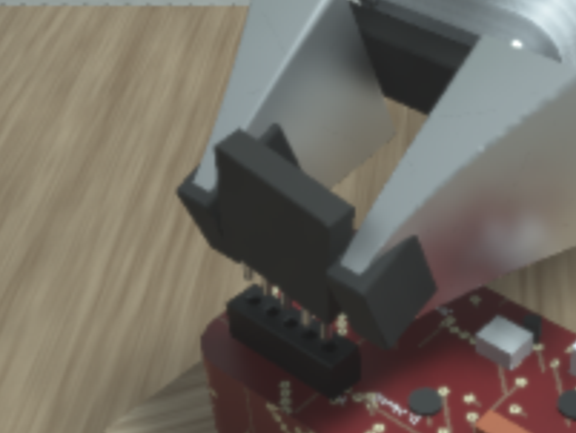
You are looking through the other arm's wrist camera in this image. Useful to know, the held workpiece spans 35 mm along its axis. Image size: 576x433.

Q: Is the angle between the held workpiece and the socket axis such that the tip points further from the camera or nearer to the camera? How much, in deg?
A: 11° further
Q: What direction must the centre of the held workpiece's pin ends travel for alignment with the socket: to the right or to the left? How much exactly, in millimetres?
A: 0.4 mm right
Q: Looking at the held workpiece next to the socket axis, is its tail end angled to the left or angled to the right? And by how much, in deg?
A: 3° right
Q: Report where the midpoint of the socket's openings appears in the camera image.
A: (290, 322)
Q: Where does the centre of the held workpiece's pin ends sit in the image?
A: (286, 305)
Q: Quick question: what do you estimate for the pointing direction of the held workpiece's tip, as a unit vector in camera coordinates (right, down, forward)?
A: [-0.03, 0.61, 0.79]
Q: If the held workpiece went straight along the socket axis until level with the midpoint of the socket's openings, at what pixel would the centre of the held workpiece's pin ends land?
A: (288, 322)
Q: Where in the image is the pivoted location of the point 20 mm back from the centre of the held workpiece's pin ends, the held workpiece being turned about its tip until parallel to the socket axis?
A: (277, 221)
